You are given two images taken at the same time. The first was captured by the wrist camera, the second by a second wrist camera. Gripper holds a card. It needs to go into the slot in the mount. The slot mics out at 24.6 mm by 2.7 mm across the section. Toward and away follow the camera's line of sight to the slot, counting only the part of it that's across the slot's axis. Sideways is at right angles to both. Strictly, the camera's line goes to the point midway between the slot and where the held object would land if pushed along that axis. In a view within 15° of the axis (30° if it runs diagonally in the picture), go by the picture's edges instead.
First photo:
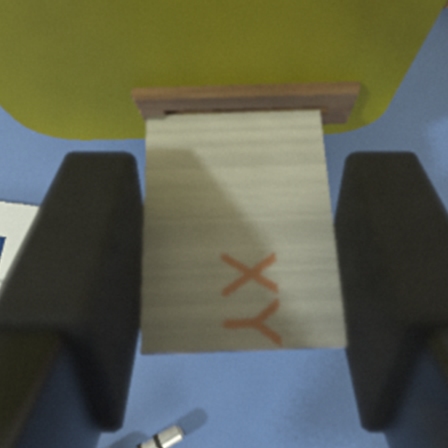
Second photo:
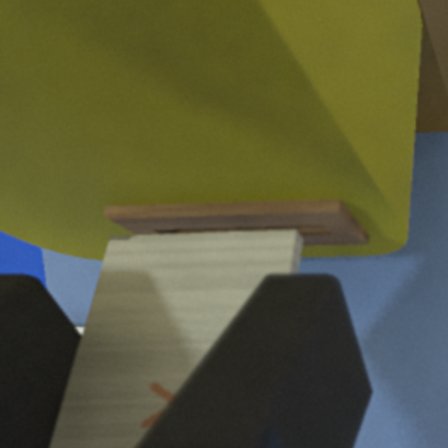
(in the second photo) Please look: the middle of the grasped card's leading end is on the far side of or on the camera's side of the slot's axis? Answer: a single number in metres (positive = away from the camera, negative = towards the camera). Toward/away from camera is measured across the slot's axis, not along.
-0.0024

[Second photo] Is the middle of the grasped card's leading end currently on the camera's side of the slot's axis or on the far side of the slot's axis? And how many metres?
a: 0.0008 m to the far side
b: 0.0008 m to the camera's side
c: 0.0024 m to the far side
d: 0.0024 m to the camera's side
d

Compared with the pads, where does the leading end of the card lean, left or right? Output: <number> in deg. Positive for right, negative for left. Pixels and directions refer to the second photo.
-2.1

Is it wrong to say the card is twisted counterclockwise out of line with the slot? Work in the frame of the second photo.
Yes

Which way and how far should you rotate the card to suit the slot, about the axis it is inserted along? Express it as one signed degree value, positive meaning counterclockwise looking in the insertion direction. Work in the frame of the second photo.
+2.9°

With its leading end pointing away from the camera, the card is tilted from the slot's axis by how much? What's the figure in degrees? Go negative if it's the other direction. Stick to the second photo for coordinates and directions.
5.4

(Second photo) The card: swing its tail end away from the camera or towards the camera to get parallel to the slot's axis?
away
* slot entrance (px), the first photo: (245, 112)
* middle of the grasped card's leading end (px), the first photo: (233, 116)
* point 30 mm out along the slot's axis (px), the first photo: (247, 315)
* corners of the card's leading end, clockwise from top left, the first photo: (146, 115), (319, 109), (317, 117), (149, 123)
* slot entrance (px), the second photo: (243, 232)
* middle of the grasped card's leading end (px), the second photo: (208, 236)
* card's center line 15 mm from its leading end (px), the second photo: (186, 342)
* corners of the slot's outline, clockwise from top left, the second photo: (152, 230), (323, 225), (332, 234), (167, 238)
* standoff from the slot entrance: 0.0028 m
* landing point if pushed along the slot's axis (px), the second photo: (211, 217)
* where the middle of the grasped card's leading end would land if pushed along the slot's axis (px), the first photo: (233, 98)

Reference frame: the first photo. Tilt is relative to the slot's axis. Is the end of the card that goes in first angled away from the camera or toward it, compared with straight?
away
